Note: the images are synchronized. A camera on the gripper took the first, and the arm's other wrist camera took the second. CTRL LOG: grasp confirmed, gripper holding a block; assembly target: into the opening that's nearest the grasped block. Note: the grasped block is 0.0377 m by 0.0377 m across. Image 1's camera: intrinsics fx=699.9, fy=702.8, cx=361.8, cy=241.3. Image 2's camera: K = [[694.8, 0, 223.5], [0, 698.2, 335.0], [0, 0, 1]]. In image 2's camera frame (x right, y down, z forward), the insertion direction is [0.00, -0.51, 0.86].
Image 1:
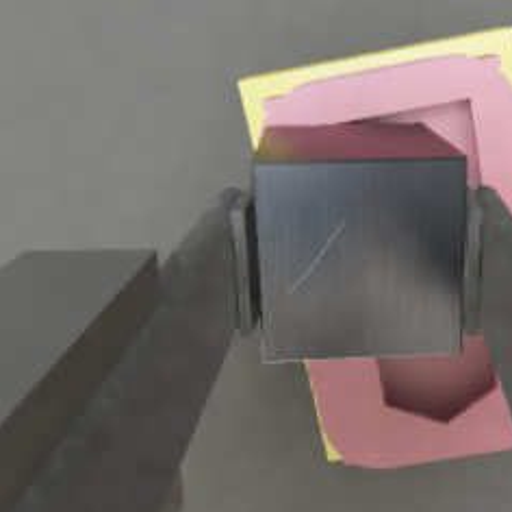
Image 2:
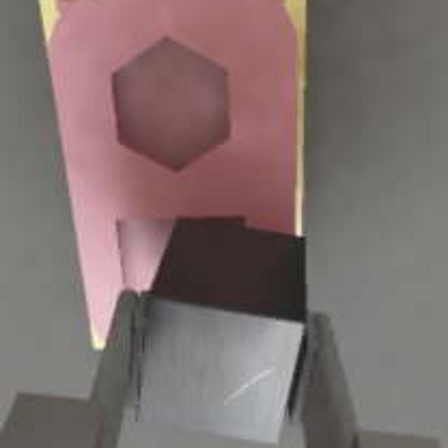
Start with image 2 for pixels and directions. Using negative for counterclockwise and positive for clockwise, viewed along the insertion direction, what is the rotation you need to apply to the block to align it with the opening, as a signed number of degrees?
-10°
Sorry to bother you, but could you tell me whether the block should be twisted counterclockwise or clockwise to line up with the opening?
Counterclockwise
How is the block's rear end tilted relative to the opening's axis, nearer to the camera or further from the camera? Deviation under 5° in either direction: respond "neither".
neither
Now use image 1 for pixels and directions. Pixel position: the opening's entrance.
[404, 188]
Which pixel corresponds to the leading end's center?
[345, 200]
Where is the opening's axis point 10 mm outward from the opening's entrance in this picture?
[407, 198]
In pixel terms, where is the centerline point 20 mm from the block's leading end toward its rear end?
[351, 221]
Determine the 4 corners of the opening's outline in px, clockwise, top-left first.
[314, 127], [470, 97], [491, 247], [344, 272]
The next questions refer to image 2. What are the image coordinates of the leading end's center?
[232, 282]
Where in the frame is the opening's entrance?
[184, 276]
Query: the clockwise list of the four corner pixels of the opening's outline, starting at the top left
[115, 220], [245, 215], [247, 328], [129, 332]
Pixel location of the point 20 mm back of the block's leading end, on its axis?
[227, 314]
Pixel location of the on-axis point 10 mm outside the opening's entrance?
[182, 291]
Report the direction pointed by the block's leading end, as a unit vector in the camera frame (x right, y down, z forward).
[0.09, -0.52, 0.85]
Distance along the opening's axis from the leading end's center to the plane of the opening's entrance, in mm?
4 mm
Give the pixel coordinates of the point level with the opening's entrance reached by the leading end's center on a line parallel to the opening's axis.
[232, 276]
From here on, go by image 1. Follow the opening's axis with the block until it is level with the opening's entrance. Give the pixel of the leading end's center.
[346, 196]
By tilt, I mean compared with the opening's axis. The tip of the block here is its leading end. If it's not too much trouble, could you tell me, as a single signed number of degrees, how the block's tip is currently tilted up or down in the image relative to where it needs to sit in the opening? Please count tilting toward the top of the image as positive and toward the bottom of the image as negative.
-2°
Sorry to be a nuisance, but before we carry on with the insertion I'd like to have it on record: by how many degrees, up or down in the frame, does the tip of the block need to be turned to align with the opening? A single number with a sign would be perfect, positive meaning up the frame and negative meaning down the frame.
+2°
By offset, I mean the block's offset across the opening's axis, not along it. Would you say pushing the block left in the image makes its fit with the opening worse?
Yes
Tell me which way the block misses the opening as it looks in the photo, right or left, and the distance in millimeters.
Left, 15 millimeters
